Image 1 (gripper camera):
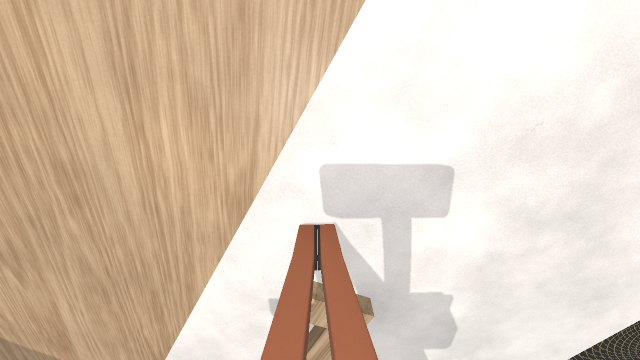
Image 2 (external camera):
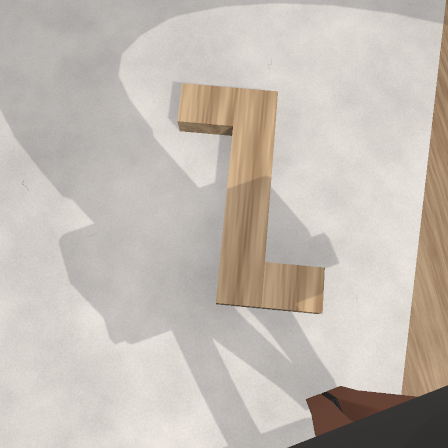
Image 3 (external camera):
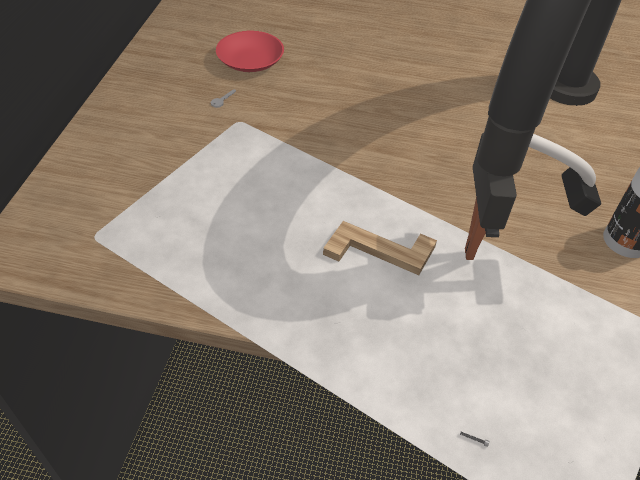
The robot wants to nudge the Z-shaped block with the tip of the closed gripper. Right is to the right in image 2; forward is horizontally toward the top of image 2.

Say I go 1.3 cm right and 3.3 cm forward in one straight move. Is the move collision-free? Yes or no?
Yes
